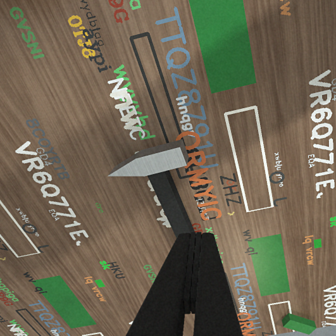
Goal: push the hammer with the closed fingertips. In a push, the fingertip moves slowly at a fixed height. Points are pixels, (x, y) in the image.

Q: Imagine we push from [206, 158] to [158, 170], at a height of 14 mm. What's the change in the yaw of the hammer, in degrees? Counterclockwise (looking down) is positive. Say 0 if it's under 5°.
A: 0
